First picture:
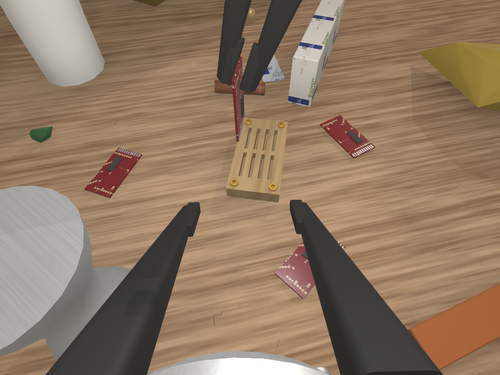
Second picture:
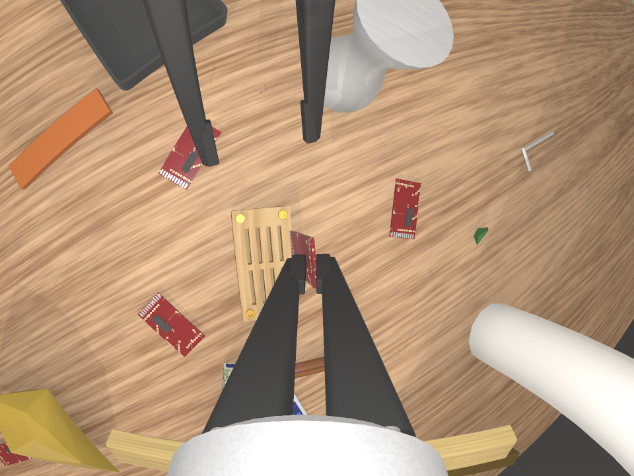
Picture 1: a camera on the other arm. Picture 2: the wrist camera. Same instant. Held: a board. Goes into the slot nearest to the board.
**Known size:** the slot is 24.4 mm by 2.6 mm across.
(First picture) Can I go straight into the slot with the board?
Yes. It's lined up and straight, so guide it straight in.
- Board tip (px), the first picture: (240, 129)
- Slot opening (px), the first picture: (242, 163)
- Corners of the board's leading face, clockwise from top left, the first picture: (242, 117), (244, 117), (238, 142), (236, 141)
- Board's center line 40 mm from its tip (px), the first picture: (237, 78)
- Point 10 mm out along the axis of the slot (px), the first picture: (242, 155)
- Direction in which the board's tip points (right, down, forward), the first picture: [0.02, 0.57, 0.82]
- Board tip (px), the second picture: (292, 250)
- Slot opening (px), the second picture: (280, 243)
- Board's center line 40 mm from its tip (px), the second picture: (310, 261)
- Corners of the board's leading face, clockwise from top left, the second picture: (289, 230), (292, 230), (295, 269), (292, 270)
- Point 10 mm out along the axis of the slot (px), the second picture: (283, 245)
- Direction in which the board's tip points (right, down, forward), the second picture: [-0.28, -0.09, 0.95]
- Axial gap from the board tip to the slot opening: 37.2 mm
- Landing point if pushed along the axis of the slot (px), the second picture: (280, 243)
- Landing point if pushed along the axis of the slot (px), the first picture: (242, 163)
